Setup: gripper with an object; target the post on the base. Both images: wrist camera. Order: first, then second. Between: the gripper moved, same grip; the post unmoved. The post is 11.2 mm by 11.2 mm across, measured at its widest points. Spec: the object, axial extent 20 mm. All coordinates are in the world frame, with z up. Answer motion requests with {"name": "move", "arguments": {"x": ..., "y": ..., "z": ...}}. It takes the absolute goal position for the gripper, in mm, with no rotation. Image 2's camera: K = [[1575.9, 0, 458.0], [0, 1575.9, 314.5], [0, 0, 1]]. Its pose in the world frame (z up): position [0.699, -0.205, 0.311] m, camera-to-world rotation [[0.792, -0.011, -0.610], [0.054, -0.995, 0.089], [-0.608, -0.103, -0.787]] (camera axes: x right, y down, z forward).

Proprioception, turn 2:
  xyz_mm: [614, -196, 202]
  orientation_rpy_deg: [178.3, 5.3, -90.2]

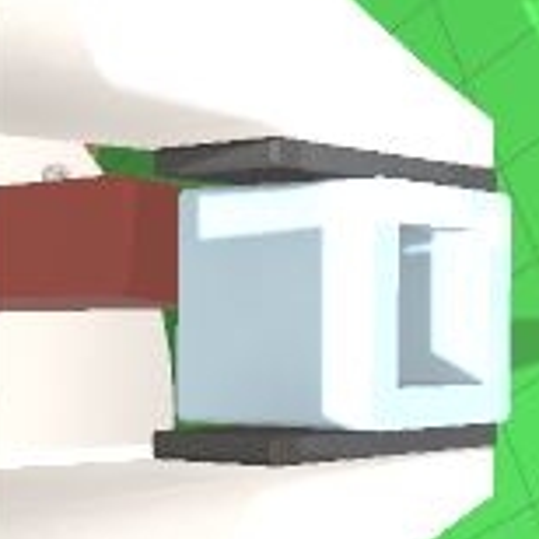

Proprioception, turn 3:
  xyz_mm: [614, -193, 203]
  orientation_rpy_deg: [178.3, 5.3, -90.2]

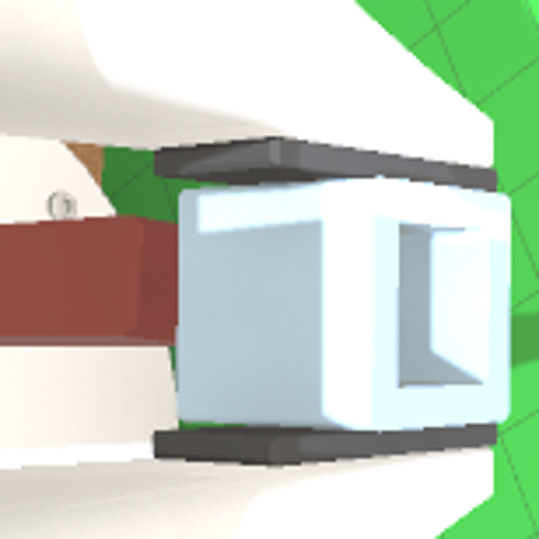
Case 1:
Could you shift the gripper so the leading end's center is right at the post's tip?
{"name": "move", "arguments": {"x": 601, "y": -190, "z": 200}}
